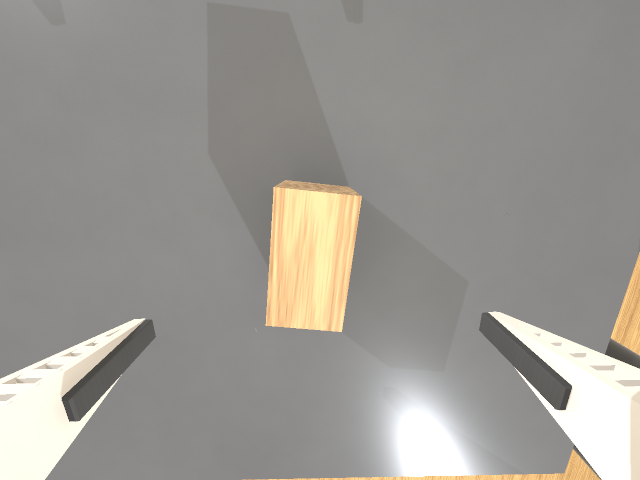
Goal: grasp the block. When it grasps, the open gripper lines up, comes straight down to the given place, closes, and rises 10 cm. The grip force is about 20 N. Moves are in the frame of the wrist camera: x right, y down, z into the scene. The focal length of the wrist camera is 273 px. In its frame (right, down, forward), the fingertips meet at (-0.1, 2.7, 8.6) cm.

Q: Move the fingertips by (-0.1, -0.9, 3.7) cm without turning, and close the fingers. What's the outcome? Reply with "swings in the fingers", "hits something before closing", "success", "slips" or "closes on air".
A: success

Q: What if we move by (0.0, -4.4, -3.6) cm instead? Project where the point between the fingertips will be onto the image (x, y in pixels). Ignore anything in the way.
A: (317, 144)

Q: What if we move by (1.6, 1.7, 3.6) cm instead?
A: (354, 336)

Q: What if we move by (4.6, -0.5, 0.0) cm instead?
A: (464, 308)

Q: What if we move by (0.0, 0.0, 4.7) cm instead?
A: (318, 294)

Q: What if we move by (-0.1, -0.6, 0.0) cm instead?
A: (315, 304)

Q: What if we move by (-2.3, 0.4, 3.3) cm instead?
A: (265, 311)

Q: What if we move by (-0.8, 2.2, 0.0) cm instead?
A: (293, 395)
